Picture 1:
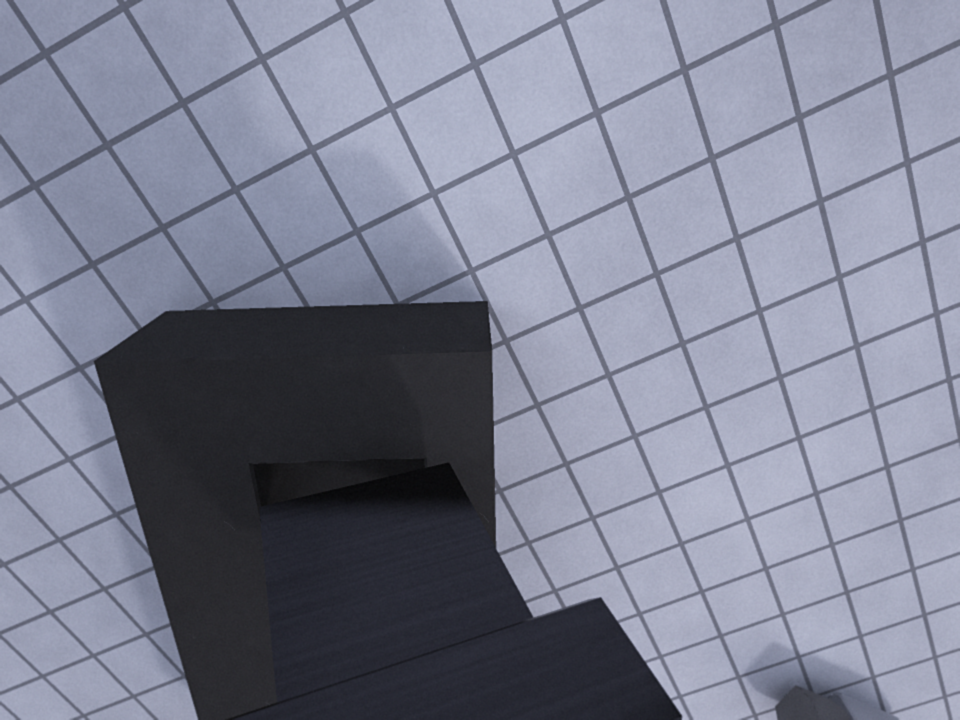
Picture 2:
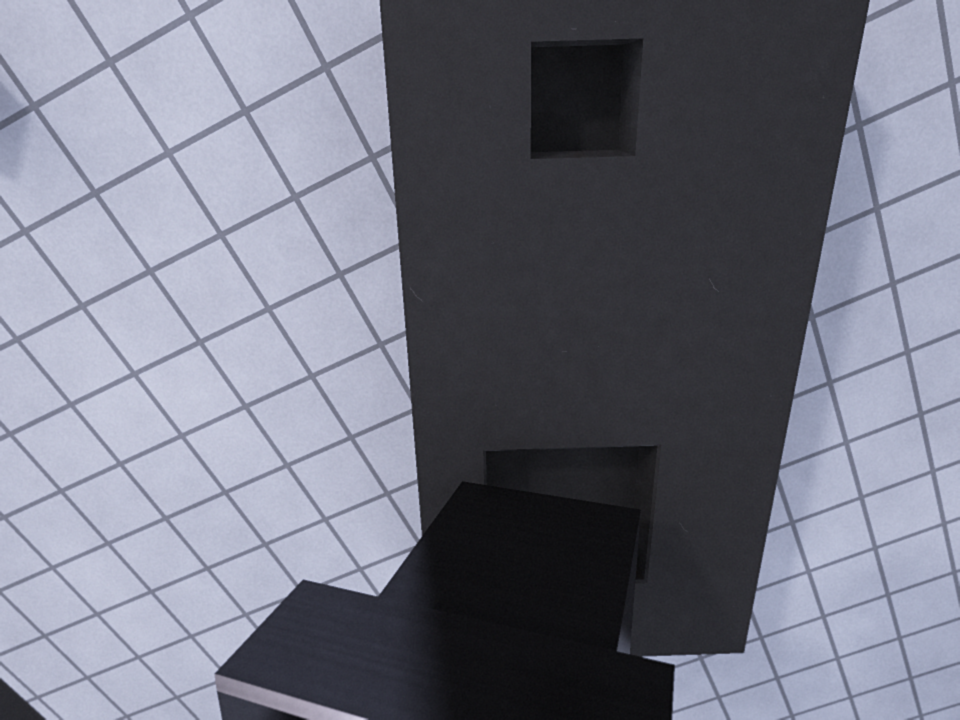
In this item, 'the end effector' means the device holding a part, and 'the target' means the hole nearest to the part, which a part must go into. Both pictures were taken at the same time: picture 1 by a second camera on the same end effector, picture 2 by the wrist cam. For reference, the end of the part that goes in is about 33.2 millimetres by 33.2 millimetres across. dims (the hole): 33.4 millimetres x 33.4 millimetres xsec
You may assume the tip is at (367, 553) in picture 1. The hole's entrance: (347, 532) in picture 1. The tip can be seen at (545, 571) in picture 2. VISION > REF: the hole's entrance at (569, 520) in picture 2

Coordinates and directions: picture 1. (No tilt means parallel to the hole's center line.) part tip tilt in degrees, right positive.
-20
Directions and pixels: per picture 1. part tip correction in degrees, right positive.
20
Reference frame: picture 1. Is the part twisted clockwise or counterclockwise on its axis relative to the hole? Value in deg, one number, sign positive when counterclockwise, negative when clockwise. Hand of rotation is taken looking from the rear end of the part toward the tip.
0
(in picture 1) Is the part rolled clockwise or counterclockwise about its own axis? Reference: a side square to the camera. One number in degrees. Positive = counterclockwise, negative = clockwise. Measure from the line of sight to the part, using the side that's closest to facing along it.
-6
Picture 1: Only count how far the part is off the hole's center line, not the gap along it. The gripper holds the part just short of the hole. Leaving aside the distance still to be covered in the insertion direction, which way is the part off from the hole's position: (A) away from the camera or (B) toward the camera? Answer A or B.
B
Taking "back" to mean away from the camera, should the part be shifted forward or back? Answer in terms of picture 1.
back
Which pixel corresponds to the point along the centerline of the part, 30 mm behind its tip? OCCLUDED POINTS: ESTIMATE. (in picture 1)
(409, 695)
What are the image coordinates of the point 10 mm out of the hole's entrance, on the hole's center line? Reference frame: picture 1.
(337, 566)
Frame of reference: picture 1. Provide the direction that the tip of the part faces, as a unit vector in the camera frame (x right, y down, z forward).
[-0.35, -0.43, 0.83]
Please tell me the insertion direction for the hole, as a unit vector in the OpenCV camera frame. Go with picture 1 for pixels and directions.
[-0.02, -0.39, 0.92]
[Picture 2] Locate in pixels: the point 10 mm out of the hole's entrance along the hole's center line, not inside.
(577, 553)
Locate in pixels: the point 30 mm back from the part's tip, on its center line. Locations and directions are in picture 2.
(499, 694)
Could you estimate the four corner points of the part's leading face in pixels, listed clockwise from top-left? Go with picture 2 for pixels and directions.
(462, 481), (640, 509), (629, 661), (465, 623)
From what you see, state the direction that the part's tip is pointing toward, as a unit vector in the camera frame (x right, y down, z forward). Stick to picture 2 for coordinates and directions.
[0.32, -0.30, 0.90]
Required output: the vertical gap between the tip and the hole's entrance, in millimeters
10.7 mm
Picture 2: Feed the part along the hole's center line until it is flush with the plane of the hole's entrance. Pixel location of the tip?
(539, 534)
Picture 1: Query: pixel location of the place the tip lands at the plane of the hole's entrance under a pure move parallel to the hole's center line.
(375, 517)
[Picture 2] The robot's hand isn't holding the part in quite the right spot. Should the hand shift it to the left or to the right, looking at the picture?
It should shift it to the right.
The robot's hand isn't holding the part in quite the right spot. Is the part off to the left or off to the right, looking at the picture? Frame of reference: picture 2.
It's off to the left.
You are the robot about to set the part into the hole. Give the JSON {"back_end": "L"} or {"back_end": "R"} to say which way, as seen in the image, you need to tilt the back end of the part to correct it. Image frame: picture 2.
{"back_end": "R"}
